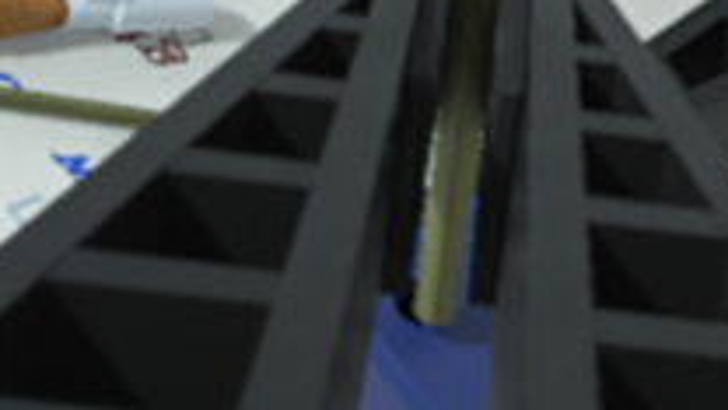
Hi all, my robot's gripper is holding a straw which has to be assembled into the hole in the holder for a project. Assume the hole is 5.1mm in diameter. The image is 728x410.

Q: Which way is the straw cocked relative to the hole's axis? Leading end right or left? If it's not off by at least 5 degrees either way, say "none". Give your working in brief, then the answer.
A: Leading end at [436, 308]
30 mm back along its center line: [464, 87]
If it were straight, that would be at [530, 162]
The difference has a component of 64.8 px left
At about 11.37 px/mm, that's 64.8 / 11.37 = 5.7 mm
Its rear end leans asin(5.7 / 30) = 11° that way, so its leading end points right
Answer: right
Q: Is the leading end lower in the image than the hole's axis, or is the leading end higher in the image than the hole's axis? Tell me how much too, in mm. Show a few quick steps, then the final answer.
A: Leading end at [436, 308], hole at [418, 301]
Gap along the axis ≈ 2.4 mm
Pushed straight in, it lands at [429, 318]
Its miss has a component of 15.6 px toward the bottom of the picture
Scale that way ≈ 9.36 px/mm
Offset = 15.6 / 9.36 = 1.7 mm
Answer: 1.7 mm lower
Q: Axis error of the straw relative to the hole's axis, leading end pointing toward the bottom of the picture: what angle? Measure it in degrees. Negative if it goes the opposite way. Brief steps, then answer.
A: Leading end at [436, 308]
30 mm back along its center line: [464, 87]
If it were straight, that would be at [530, 162]
The difference has a component of 71.5 px toward the top of the picture
At about 10.05 px/mm, that's 71.5 / 10.05 = 7.1 mm
Its rear end leans asin(7.1 / 30) = 14° that way, so its leading end points toward the bottom of the picture
Answer: +14
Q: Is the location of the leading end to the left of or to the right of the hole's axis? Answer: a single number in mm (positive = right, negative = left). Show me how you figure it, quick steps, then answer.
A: Leading end at [436, 308], hole at [418, 301]
Gap along the axis ≈ 2.4 mm
Pushed straight in, it lands at [429, 318]
Its miss has a component of 12.8 px right
Scale that way ≈ 10.01 px/mm
Offset = 12.8 / 10.01 = 1.3 mm
Answer: +1.3
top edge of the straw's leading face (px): [436, 292]
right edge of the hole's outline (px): [442, 305]
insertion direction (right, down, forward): [-0.33, 0.53, 0.78]
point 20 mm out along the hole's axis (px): [475, 208]
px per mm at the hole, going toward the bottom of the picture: 9.3
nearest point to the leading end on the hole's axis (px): [424, 291]
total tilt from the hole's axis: 18 degrees
